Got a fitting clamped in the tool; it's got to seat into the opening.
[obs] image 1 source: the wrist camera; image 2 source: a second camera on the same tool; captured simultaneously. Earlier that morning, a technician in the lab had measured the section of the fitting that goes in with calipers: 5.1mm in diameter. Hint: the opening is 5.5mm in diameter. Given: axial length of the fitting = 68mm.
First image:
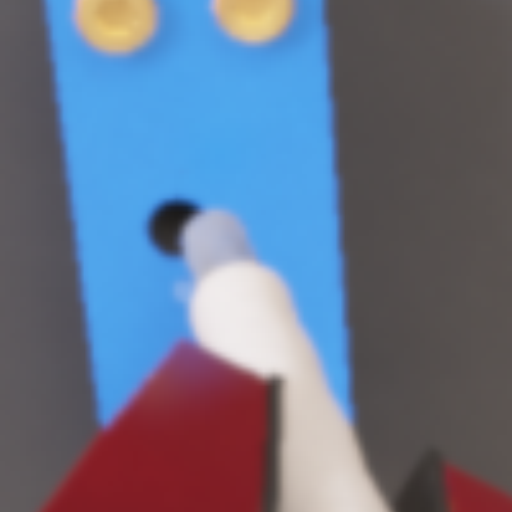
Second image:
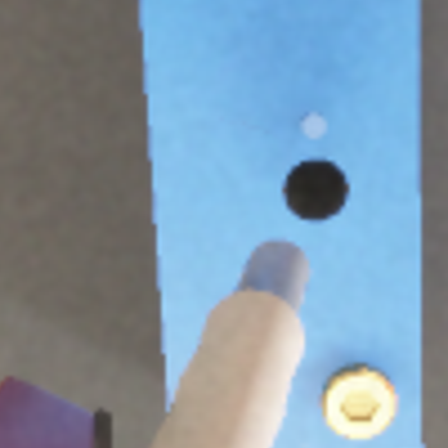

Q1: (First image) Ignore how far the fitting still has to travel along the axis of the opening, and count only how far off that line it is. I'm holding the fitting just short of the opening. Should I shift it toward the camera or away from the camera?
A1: I should shift it away from the camera.
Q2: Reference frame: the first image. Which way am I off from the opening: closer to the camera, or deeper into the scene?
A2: Closer to the camera.
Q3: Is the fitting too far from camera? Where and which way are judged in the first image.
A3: No
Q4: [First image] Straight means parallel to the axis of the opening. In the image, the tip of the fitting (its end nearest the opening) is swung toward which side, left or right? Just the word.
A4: left
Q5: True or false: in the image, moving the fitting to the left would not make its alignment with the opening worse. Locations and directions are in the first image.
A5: True
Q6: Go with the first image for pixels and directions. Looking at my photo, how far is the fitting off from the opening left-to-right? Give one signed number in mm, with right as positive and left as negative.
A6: +3.0 mm
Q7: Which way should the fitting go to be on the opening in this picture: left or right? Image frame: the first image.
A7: left
